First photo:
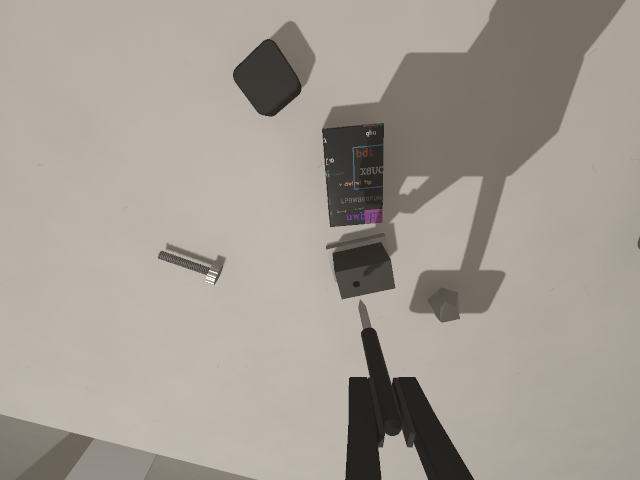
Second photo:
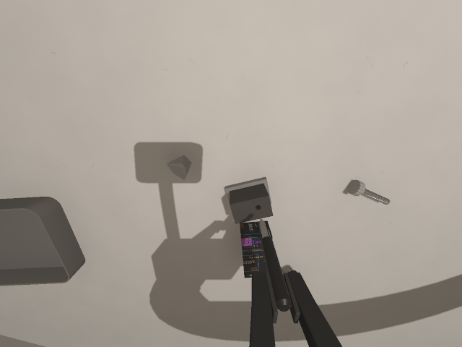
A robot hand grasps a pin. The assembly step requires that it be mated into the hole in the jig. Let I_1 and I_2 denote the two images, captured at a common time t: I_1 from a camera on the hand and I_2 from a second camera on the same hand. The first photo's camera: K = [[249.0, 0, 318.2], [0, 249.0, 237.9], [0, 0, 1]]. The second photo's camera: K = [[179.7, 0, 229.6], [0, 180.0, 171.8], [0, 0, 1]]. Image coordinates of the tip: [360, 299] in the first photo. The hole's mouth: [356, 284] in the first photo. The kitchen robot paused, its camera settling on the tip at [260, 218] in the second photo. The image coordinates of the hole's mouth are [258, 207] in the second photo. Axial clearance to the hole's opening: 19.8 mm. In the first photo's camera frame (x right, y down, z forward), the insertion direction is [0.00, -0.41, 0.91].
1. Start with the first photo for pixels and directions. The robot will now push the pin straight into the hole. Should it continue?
Yes. It's lined up and straight, so push it straight in.
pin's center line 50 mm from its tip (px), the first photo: [375, 359]
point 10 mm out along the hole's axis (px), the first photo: [358, 291]
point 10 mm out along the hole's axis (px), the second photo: [259, 212]
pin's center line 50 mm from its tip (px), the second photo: [271, 258]
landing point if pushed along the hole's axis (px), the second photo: [258, 207]
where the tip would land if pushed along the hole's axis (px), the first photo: [356, 284]
